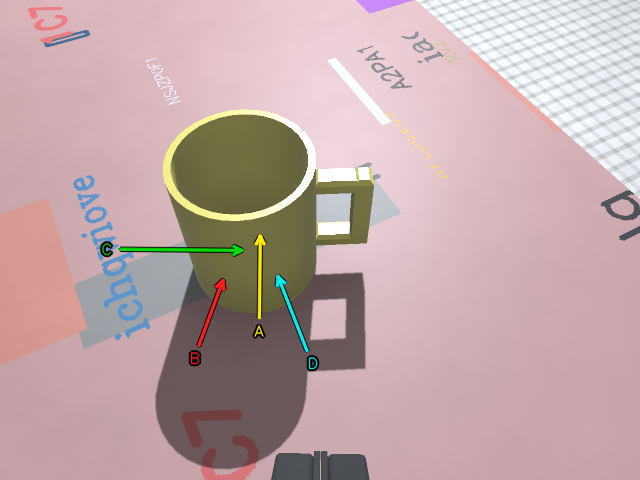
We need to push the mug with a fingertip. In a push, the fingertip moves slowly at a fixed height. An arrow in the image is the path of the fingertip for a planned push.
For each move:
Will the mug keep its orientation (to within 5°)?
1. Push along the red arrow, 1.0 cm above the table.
No
